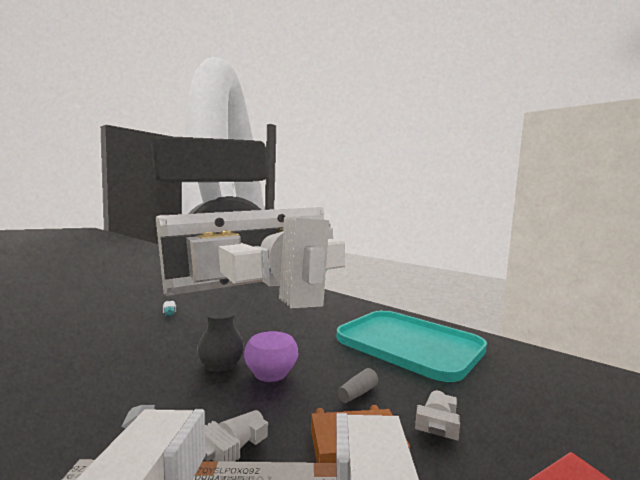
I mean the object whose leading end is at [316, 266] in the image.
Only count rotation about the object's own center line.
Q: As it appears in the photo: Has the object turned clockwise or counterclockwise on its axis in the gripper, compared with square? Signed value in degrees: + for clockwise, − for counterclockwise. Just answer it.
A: 7.2

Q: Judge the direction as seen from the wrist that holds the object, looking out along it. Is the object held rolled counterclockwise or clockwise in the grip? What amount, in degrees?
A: counterclockwise, 7.2°

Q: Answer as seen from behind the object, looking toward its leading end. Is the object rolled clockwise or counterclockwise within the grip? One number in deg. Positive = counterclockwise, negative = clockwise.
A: 7.2
